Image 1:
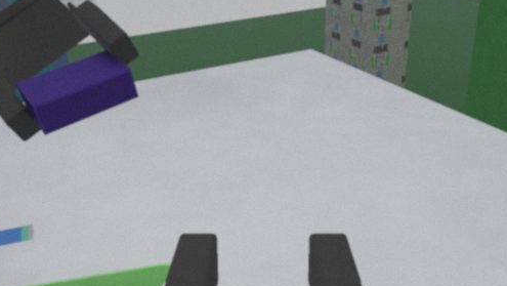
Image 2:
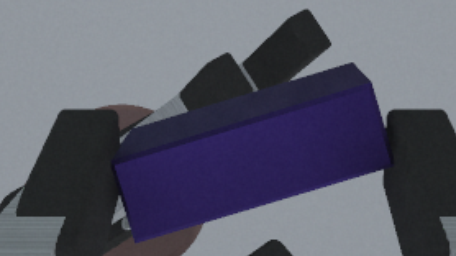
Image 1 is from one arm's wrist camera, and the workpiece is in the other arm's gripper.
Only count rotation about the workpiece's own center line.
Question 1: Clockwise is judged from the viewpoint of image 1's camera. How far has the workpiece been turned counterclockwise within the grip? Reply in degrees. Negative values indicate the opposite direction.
-17
